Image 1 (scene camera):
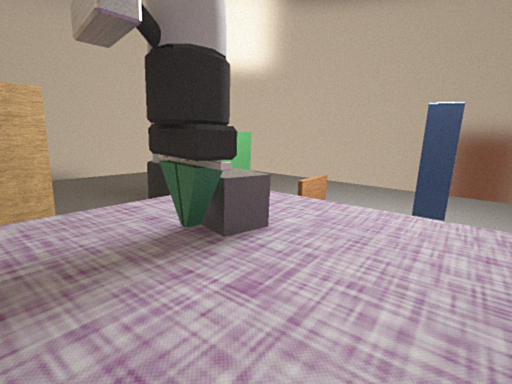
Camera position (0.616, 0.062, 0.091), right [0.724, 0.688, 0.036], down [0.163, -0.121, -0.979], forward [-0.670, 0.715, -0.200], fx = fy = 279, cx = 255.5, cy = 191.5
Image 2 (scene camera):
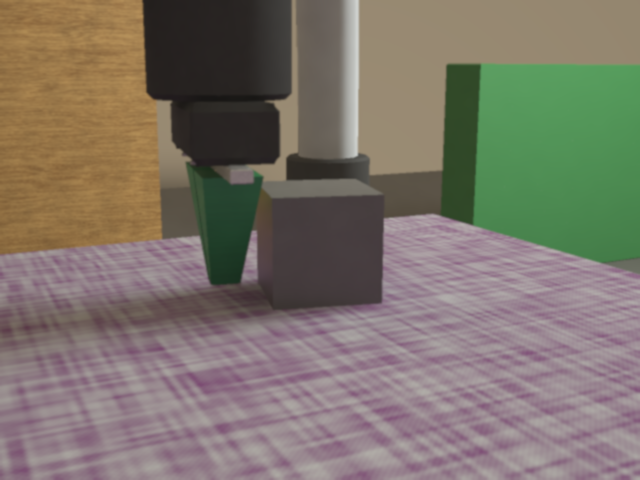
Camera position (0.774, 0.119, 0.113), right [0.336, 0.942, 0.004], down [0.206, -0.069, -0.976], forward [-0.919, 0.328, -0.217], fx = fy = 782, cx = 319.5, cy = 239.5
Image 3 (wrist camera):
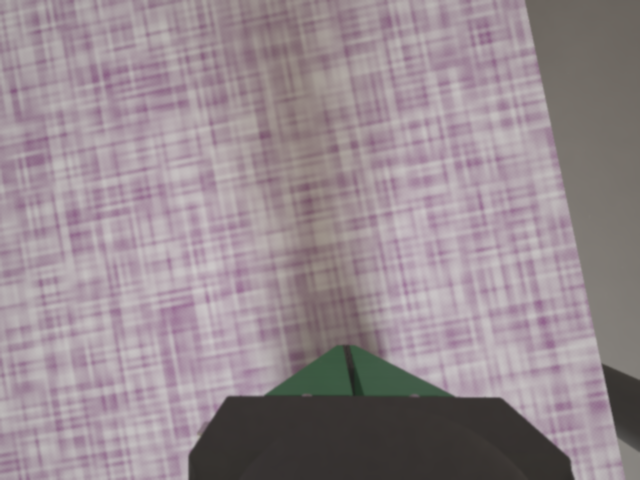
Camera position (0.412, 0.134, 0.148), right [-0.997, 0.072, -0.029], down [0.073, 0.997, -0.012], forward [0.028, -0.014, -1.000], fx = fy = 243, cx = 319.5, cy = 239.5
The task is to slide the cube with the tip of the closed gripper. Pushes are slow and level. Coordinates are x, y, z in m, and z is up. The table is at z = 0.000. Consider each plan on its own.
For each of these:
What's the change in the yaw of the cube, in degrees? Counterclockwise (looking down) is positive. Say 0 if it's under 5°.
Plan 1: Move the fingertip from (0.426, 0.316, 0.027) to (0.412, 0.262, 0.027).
0
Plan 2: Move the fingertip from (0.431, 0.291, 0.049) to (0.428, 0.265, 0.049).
-11
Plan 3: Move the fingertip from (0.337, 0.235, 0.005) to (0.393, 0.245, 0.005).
0
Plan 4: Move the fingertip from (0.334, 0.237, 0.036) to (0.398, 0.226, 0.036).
32
